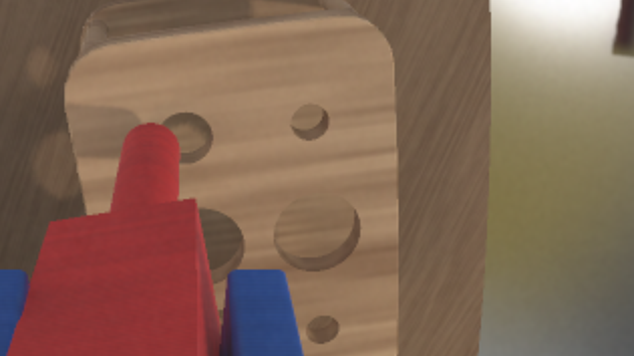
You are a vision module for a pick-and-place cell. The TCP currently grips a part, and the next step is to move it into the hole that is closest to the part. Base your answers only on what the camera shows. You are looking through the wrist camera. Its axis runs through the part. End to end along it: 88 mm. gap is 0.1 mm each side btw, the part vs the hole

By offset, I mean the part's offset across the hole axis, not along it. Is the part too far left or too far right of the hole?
left
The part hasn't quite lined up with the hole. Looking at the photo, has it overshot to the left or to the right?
It has overshot to the left.
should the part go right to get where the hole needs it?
yes
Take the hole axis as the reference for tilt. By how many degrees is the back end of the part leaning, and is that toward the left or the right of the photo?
2°, toward the left.
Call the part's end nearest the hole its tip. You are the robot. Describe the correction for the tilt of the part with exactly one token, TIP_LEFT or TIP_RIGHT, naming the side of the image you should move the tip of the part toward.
TIP_LEFT
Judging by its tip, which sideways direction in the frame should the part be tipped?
Left
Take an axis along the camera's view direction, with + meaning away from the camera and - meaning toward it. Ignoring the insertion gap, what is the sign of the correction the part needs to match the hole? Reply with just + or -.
+
